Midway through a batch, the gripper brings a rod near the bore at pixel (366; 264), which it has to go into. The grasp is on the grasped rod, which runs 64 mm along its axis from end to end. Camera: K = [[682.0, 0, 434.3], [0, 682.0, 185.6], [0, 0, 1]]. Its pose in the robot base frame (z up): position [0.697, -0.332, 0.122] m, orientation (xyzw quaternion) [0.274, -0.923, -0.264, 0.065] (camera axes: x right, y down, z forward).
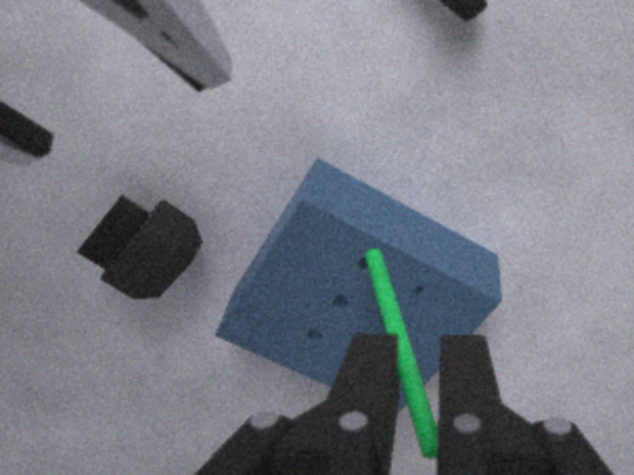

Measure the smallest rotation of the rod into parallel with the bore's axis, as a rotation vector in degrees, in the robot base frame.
[-8, 14, 0]

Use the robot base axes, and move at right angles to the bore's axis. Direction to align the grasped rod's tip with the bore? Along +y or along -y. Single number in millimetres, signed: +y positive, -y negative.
7

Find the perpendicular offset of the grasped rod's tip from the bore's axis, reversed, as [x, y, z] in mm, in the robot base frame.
[-1.5, 6.9, 0.0]

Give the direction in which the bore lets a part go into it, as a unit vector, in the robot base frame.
[0.00, 0.00, -1.00]

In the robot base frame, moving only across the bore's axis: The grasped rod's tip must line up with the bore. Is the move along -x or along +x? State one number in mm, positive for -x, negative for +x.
1

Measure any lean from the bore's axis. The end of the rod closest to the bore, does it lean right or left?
It leans left.

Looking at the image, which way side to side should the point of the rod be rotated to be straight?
Right

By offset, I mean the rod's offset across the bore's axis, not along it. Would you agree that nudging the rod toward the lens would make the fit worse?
Yes

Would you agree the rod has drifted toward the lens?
Yes
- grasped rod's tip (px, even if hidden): [373, 254]
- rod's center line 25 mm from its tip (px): [392, 316]
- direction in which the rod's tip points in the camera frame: [-0.25, -0.52, 0.82]
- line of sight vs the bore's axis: 39°
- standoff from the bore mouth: 4 mm
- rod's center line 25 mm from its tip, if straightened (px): [362, 318]
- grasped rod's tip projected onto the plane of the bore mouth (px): [374, 245]
